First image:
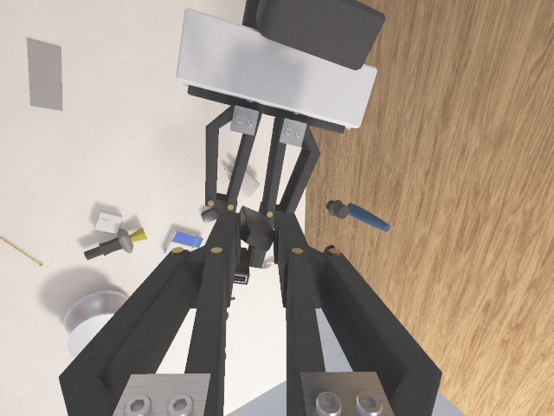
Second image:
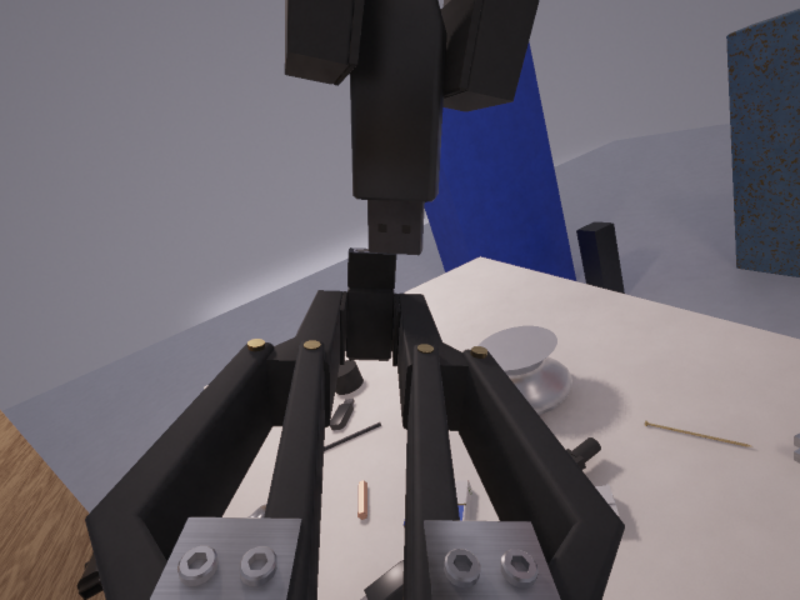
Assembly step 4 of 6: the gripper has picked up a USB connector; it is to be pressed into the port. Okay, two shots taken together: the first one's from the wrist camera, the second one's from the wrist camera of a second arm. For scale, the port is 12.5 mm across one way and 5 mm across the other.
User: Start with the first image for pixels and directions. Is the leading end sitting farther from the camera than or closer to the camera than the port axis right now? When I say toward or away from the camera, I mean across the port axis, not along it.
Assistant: closer

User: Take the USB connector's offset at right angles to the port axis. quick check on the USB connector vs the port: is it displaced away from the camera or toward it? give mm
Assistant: toward the camera, 60.8 mm

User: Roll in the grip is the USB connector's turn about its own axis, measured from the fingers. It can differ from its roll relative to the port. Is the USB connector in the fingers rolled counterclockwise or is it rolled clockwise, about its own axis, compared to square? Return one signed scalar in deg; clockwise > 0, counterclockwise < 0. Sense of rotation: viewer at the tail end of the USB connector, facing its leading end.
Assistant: +25.1

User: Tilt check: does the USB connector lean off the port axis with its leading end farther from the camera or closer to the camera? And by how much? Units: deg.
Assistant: farther, 3.9 deg

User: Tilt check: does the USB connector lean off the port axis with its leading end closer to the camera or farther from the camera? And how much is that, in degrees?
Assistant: farther, 3.9 deg

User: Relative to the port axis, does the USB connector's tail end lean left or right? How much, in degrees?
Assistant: right, 3.7 deg

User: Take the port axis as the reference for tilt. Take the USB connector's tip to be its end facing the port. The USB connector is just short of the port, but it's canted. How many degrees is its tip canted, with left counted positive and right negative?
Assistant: +3.7°

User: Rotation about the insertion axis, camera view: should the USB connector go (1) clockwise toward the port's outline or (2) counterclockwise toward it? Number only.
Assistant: 2

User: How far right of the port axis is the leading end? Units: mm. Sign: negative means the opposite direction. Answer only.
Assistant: +12.2

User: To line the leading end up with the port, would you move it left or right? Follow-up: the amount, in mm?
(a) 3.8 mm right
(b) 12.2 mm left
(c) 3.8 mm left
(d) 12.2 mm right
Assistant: b
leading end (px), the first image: (249, 211)
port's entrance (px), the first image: (237, 278)
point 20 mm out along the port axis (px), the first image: (238, 294)
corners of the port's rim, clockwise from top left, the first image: (230, 274), (246, 276), (244, 281), (229, 279)
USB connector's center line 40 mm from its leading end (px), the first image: (257, 234)
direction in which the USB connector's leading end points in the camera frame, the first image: [-0.18, -0.34, 0.92]
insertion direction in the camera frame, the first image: [-0.12, -0.41, 0.90]
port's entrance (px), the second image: (372, 251)
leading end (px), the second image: (395, 251)
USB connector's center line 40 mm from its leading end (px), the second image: (398, 46)
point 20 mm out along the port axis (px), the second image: (374, 195)
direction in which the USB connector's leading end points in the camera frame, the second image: [-0.01, 0.91, 0.40]
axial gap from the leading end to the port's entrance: 11.2 mm
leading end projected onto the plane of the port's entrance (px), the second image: (393, 298)
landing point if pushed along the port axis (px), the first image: (248, 205)

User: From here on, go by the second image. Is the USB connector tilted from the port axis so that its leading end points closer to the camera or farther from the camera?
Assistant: farther

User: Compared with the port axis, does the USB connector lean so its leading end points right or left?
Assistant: right

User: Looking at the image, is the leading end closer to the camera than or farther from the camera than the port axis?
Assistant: closer

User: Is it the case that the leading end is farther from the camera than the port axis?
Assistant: no
